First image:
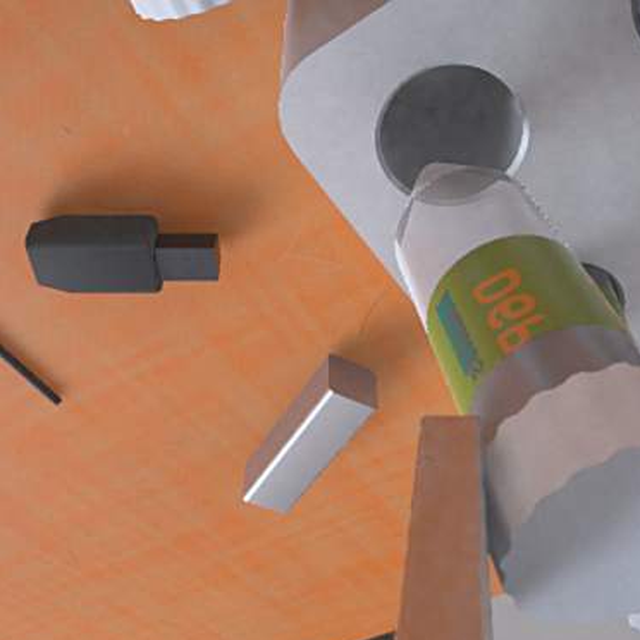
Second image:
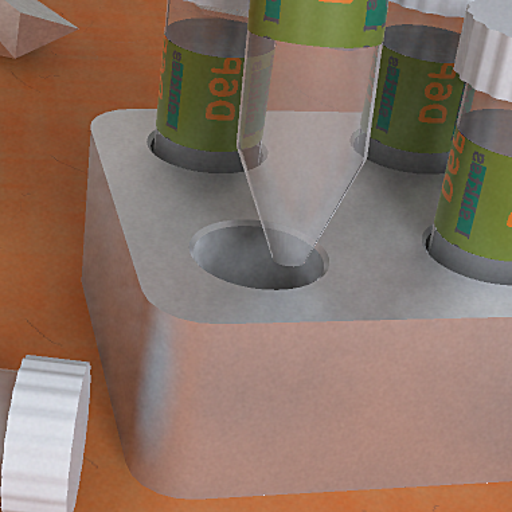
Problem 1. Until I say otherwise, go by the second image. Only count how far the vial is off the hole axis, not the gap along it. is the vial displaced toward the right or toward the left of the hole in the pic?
toward the right
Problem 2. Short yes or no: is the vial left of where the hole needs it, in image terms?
No
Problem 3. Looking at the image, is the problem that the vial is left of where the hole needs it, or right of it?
It's right of it.
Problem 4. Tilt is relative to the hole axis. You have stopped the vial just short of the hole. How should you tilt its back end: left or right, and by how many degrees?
Right, 2°
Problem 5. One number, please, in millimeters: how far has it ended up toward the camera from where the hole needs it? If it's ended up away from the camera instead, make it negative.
+4 mm
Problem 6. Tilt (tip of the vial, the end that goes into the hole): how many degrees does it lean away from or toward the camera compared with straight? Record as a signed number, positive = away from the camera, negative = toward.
-10°
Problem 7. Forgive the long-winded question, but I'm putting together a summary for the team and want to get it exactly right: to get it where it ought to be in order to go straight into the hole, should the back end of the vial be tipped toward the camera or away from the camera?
Toward
